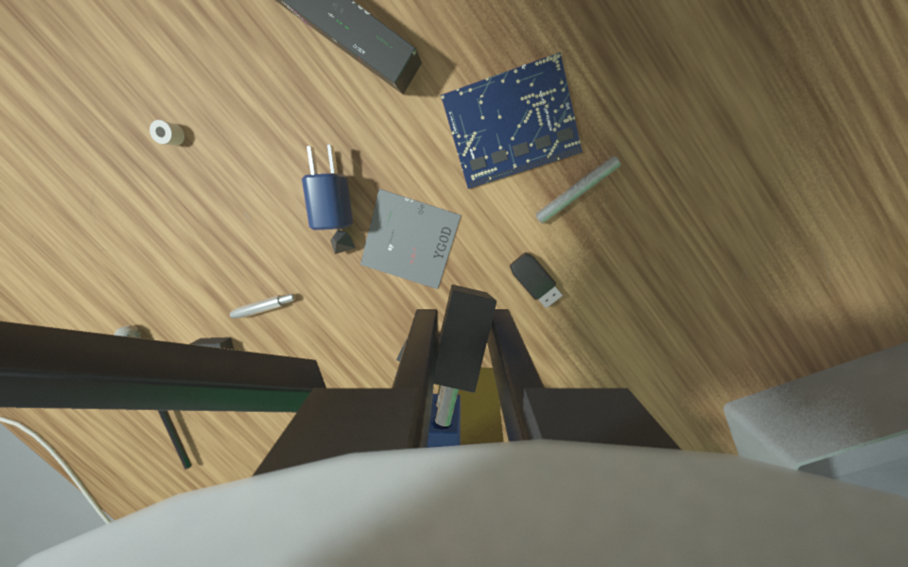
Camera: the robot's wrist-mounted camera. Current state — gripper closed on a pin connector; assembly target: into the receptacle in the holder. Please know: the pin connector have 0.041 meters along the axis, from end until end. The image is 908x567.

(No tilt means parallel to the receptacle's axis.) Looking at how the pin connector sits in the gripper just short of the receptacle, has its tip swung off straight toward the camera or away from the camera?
Its tip has swung 10° toward the camera.
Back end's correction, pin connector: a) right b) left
b
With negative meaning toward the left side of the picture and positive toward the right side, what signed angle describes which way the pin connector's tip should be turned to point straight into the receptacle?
+13°
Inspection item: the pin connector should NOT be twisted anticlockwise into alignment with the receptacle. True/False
True
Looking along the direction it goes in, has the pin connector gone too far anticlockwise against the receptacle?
Yes
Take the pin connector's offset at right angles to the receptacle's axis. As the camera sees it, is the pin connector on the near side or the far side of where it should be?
the near side
